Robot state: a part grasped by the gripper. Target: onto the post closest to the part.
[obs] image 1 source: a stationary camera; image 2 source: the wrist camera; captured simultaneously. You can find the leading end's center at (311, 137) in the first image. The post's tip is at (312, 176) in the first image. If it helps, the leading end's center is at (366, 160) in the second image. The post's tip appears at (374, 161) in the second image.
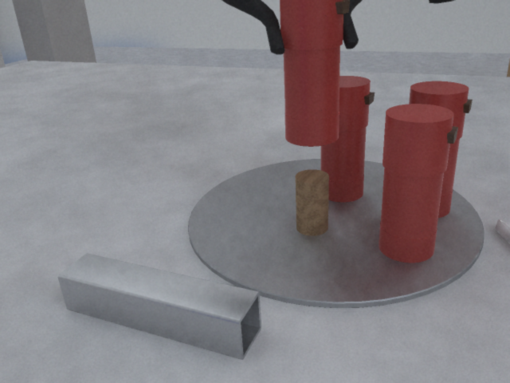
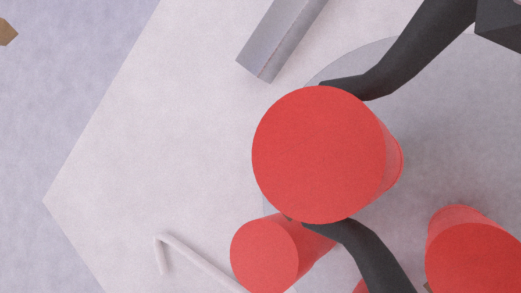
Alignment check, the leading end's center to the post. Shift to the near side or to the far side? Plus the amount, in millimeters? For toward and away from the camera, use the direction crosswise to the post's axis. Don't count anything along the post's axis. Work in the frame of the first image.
0 mm
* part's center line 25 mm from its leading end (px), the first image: (311, 89)
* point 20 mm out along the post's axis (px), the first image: (311, 140)
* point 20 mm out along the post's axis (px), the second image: (367, 160)
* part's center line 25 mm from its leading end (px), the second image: (354, 159)
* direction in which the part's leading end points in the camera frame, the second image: [0.42, 0.07, 0.90]
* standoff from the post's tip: 22 mm
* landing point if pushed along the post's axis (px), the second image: (374, 161)
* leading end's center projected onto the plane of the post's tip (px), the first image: (312, 176)
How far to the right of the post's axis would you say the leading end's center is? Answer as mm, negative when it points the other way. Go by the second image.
0
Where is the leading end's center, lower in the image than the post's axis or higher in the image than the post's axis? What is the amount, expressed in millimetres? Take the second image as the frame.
0 mm
